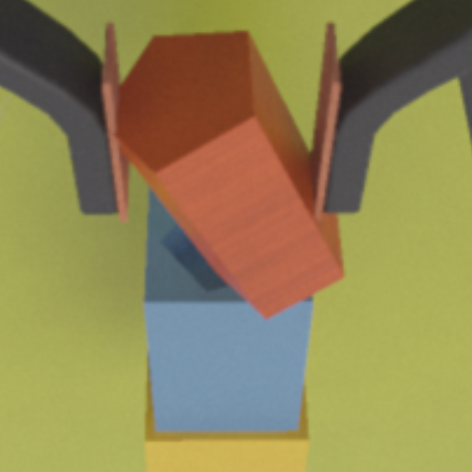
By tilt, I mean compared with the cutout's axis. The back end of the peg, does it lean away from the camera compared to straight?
No

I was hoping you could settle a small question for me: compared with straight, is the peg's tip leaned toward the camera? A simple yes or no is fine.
No

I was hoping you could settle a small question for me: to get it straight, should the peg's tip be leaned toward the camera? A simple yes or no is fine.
Yes

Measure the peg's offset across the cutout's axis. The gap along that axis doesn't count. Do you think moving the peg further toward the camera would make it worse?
Yes

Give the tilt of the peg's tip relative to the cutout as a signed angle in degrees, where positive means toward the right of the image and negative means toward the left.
+21°

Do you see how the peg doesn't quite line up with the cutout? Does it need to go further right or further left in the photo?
It needs to go further left.

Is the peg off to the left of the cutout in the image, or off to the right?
It's off to the right.
